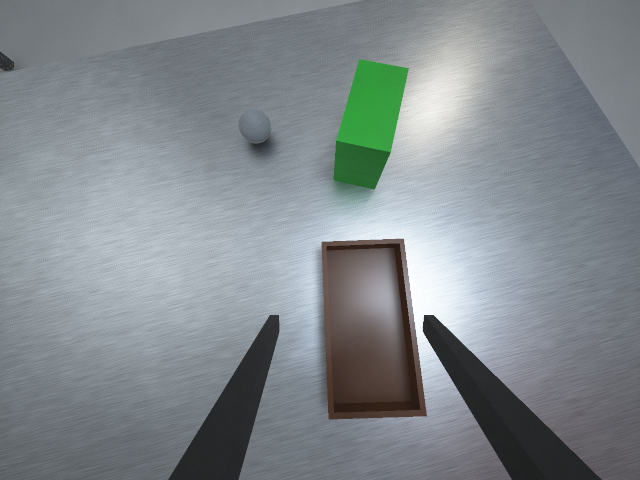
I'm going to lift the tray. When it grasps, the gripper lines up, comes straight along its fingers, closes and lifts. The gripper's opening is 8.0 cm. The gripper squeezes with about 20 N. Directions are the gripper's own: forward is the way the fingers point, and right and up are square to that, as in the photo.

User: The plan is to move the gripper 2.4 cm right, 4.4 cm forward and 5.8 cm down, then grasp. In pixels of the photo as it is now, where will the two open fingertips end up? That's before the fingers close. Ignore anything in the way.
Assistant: (322, 354) and (424, 354)

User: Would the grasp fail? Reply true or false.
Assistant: false
